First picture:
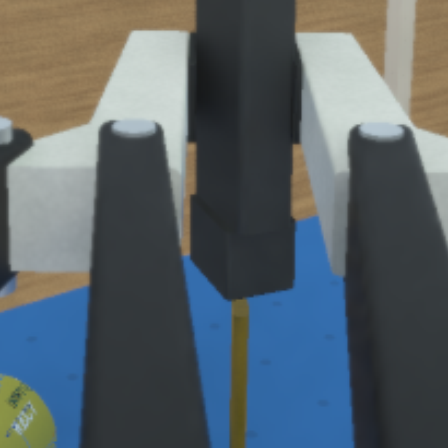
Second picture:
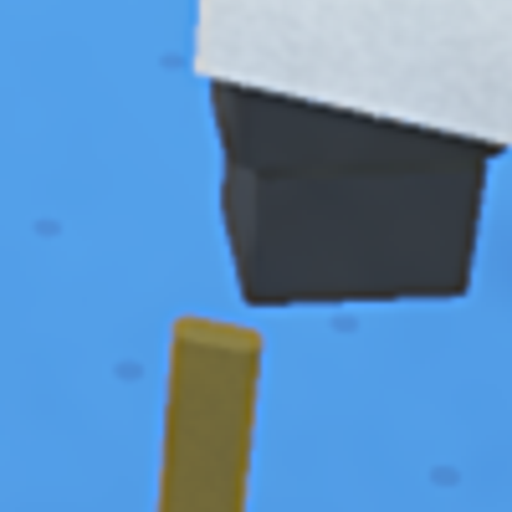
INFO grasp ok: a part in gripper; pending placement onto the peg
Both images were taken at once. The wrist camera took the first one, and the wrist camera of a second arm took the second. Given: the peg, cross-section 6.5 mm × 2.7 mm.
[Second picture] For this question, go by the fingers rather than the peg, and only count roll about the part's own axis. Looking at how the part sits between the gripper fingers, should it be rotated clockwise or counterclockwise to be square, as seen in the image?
Clockwise
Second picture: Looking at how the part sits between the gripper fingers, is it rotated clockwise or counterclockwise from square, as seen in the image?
Counterclockwise
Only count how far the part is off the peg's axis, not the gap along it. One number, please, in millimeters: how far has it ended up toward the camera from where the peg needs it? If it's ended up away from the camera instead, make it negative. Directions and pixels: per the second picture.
+1.6 mm
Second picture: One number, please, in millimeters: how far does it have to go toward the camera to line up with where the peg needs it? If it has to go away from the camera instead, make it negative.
-1.6 mm
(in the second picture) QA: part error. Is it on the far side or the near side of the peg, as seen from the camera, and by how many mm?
Near side, 1.6 mm
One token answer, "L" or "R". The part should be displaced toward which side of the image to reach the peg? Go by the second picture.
L
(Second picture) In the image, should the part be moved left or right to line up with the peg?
Left
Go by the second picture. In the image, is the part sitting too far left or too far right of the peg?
Right
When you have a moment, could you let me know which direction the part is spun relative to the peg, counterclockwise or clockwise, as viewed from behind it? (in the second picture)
Counterclockwise
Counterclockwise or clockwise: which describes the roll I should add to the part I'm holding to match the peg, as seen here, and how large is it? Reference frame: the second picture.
Clockwise, 22°.
